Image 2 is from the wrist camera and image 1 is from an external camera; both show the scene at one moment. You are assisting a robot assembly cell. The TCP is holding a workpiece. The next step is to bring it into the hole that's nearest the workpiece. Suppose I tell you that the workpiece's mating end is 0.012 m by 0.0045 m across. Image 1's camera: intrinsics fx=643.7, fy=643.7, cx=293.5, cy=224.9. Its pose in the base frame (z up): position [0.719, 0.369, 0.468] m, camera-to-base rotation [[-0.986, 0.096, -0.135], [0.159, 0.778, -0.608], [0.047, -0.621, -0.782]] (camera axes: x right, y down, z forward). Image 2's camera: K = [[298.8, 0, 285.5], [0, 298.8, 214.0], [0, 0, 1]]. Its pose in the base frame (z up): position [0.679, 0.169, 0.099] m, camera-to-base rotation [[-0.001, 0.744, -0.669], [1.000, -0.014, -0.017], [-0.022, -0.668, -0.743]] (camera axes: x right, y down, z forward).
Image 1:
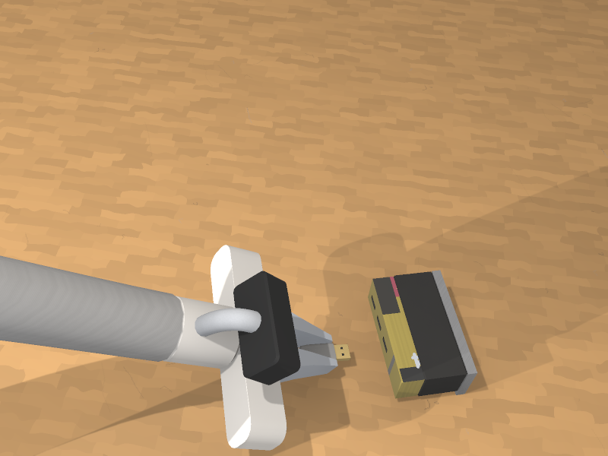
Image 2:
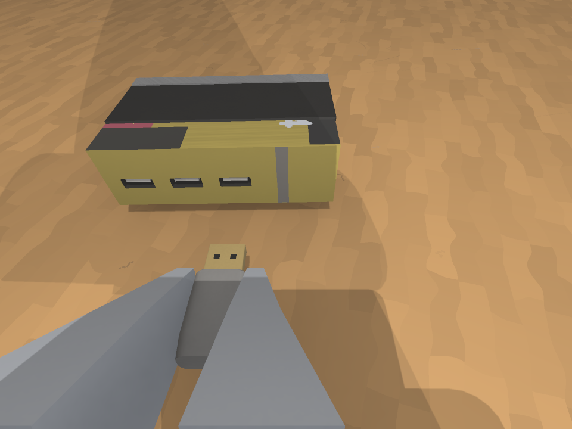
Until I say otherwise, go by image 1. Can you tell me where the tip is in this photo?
[348, 352]
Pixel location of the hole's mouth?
[384, 344]
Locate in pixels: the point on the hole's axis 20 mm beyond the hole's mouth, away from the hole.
[360, 347]
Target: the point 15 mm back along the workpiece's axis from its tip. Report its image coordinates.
[330, 353]
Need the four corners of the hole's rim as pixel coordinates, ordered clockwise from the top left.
[383, 336], [387, 350], [386, 353], [382, 339]
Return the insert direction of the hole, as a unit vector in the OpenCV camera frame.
[0.99, -0.10, 0.13]
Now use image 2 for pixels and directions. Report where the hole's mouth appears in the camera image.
[235, 182]
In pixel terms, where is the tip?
[228, 247]
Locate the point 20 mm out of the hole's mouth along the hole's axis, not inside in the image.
[228, 220]
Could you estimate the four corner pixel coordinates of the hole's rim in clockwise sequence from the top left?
[218, 177], [250, 177], [251, 186], [220, 186]
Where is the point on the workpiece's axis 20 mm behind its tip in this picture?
[218, 299]
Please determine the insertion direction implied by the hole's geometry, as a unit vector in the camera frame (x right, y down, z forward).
[0.00, -0.74, 0.67]
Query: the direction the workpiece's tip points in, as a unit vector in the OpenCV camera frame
[0.00, -0.67, 0.75]
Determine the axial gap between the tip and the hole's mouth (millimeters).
29
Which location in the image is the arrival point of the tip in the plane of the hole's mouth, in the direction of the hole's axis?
[237, 190]
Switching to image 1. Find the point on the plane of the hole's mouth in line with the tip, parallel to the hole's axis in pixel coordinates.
[384, 347]
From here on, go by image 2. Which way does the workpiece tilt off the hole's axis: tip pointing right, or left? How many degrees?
2° right
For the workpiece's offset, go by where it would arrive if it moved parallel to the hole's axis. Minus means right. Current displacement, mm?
-1 mm
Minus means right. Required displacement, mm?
1 mm
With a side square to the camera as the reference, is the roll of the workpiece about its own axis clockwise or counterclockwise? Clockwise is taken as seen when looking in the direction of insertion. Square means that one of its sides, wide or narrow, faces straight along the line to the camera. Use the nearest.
Counterclockwise
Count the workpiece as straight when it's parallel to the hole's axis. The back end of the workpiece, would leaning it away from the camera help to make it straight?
Yes
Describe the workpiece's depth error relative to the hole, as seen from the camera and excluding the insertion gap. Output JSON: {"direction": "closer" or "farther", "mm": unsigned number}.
{"direction": "farther", "mm": 4}
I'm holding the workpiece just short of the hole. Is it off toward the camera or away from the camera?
It's off away from the camera.
